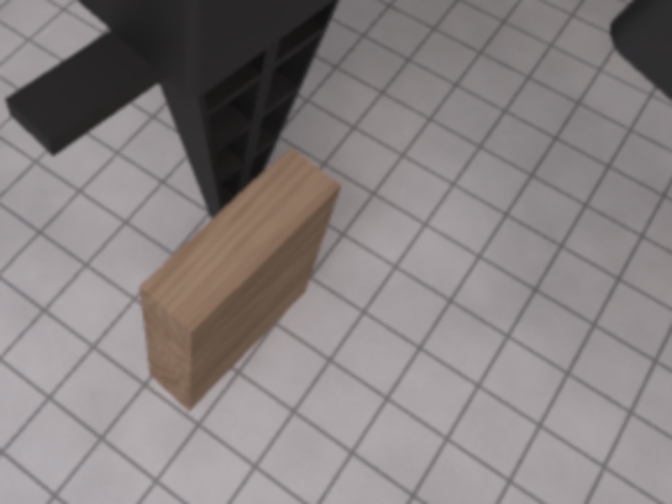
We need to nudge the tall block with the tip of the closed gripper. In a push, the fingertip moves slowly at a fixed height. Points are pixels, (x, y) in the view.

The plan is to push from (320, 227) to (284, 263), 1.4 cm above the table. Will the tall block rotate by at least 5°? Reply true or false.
false
